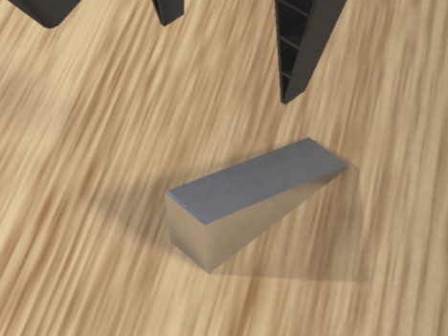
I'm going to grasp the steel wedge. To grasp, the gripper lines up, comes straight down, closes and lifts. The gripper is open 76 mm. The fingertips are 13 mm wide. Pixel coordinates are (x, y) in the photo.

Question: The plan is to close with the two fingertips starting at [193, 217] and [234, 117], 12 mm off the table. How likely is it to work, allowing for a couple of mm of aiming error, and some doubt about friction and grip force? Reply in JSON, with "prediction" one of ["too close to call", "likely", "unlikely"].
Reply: {"prediction": "unlikely"}
